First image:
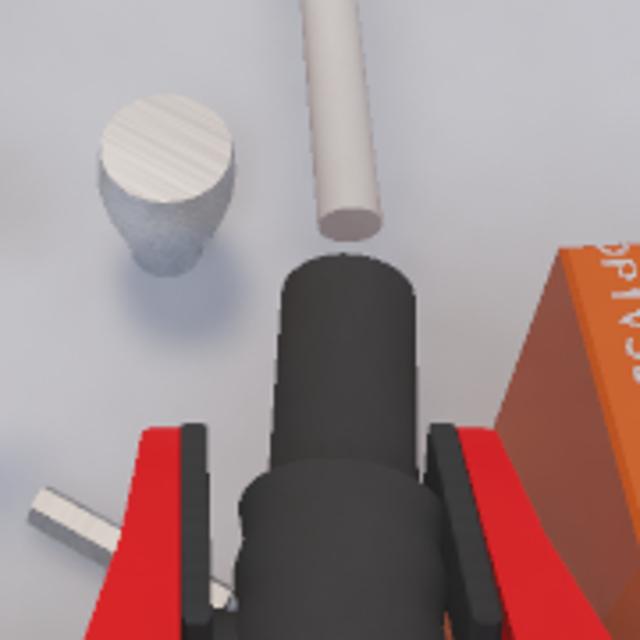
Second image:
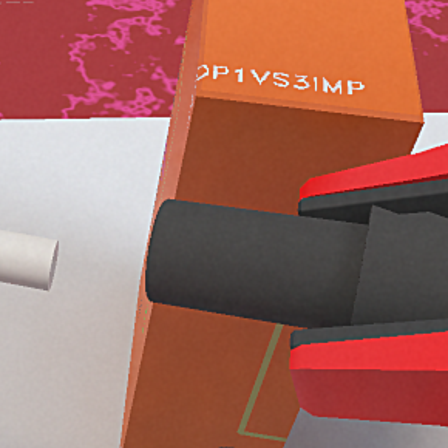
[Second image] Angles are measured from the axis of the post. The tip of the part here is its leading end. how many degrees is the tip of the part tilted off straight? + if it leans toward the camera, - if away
-11°

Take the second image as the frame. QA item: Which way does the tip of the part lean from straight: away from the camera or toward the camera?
The tip leans 11° away from the camera.

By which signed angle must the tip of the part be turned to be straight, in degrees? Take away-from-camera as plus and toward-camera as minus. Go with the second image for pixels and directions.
-11°

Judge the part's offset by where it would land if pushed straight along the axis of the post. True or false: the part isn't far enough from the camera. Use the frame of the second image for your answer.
True

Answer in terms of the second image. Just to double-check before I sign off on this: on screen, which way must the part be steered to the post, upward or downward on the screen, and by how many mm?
Downward, 4.3 mm

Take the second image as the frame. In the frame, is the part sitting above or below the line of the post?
Above

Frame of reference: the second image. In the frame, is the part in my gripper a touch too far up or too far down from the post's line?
up
